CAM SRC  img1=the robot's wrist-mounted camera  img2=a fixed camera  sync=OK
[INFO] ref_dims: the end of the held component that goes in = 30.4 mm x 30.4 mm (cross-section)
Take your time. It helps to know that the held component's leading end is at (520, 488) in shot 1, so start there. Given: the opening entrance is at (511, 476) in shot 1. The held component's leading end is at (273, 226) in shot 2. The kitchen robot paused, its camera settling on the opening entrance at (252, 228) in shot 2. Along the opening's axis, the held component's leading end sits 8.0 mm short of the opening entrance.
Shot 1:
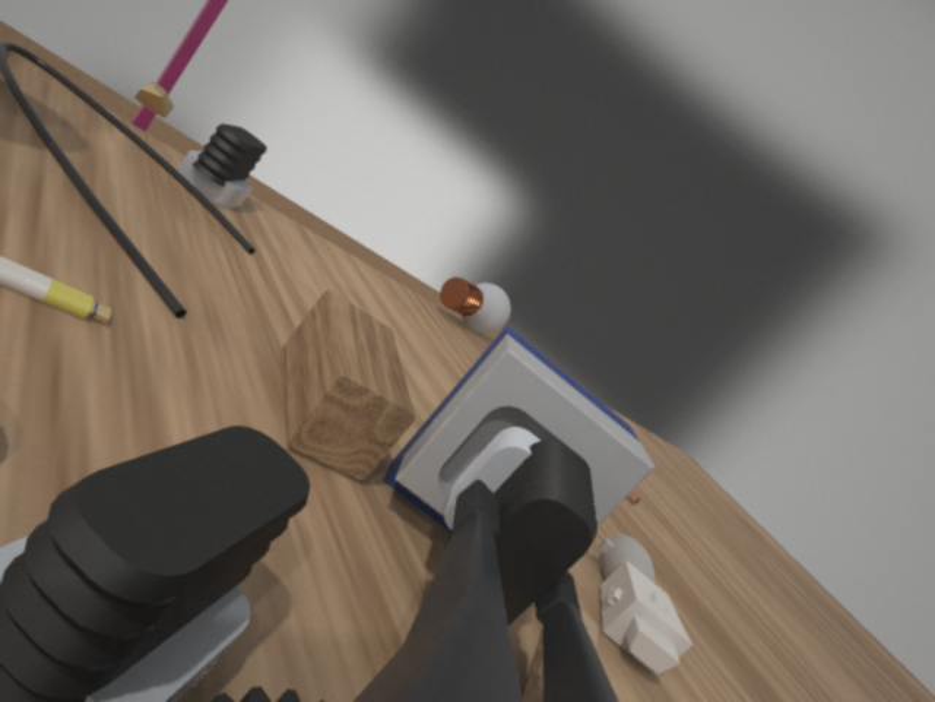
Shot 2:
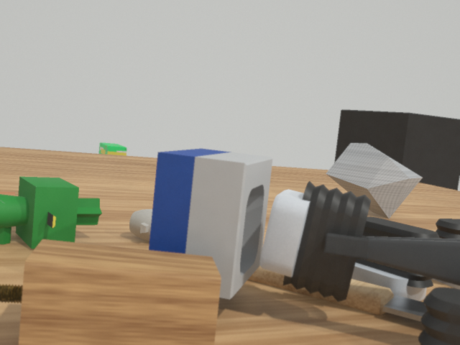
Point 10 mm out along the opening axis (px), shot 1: (512, 492)
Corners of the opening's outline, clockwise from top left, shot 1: (503, 394), (598, 470), (519, 554), (426, 483)
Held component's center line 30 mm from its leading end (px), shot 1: (514, 556)
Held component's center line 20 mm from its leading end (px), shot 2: (321, 239)
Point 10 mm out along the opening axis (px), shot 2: (276, 232)
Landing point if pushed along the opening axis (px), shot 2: (254, 223)
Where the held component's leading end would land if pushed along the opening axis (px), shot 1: (519, 476)
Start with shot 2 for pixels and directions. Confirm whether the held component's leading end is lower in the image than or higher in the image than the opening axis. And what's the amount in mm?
Higher, 1.9 mm
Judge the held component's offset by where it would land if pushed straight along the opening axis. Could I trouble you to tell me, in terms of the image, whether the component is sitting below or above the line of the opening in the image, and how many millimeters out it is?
Above, 1.9 mm
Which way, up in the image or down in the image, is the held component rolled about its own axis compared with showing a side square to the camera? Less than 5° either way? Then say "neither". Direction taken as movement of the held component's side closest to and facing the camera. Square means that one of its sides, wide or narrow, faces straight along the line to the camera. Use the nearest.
Down
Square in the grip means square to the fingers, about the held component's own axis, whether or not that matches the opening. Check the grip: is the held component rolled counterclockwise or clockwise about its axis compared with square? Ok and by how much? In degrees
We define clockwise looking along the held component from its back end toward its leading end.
Counterclockwise, 9.6°
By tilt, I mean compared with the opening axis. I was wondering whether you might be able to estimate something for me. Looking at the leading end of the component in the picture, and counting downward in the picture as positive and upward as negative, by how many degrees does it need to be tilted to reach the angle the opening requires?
+6.4°
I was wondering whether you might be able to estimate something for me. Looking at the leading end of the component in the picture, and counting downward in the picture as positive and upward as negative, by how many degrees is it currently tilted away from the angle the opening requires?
-6.4°
